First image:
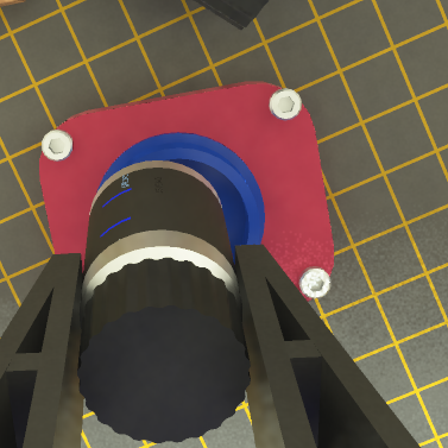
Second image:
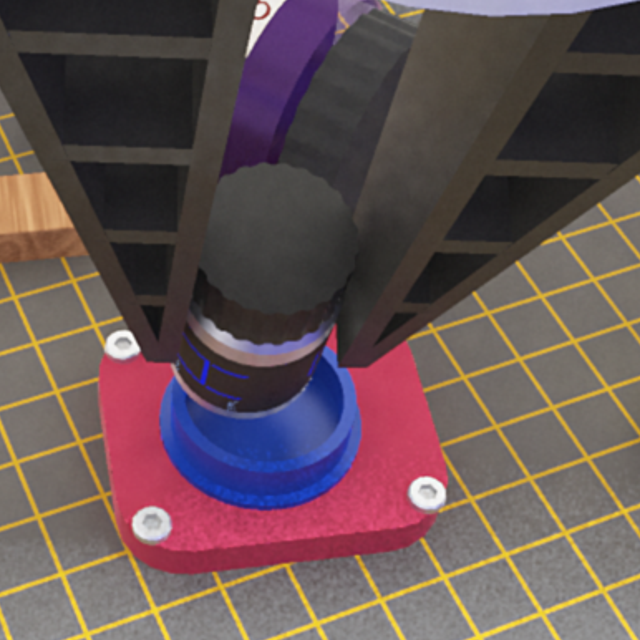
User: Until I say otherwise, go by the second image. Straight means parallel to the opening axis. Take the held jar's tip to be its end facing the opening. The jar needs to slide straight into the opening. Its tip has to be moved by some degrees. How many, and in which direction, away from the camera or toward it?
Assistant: 16 degrees, toward the camera.
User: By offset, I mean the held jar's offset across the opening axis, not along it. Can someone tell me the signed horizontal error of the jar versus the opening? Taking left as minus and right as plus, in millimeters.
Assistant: -5.1 mm
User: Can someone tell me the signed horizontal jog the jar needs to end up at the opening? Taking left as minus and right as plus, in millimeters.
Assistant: +5.1 mm
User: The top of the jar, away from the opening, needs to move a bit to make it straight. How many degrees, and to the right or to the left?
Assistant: 4° to the left
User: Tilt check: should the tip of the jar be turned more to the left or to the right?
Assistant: right
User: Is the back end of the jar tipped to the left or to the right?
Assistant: right
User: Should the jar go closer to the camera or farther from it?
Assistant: Closer
